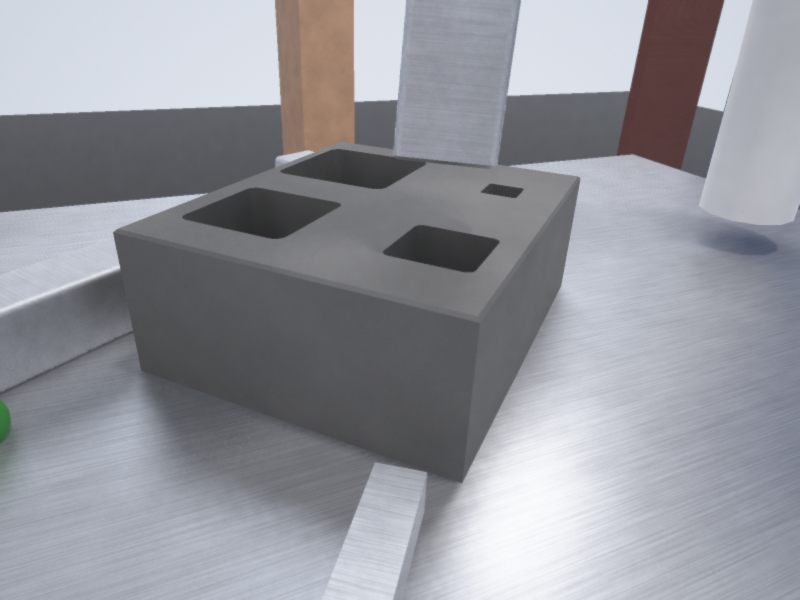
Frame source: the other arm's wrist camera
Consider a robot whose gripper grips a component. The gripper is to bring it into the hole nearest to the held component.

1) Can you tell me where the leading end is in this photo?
[445, 158]
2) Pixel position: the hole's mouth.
[442, 246]
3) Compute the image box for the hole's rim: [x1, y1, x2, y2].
[379, 223, 502, 274]
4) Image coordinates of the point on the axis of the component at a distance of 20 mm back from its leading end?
[452, 97]
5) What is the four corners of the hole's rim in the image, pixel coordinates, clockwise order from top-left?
[379, 253], [417, 223], [502, 239], [473, 274]
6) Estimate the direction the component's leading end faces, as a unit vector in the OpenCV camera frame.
[-0.09, 0.94, 0.34]
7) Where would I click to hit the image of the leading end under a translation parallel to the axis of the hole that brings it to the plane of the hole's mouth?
[439, 240]
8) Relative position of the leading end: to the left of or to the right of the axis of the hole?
left
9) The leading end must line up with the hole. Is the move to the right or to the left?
right
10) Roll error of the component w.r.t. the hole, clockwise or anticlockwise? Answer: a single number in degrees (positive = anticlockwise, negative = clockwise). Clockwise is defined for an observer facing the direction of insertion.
19
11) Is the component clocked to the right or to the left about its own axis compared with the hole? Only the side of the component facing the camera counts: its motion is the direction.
right
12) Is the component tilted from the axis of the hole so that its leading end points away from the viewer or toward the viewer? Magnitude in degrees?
8° toward
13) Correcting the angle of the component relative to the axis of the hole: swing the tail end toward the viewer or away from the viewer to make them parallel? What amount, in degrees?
8° toward
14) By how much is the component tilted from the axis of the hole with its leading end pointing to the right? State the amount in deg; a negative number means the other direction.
-3
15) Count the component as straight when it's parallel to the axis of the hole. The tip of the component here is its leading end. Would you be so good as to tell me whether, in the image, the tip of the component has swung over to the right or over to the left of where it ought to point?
It has swung 3° over to the left.
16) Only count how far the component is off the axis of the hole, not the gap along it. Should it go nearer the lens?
Yes
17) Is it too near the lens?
No
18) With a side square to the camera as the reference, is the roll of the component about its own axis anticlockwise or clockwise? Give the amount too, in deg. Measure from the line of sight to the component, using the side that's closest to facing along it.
1° clockwise
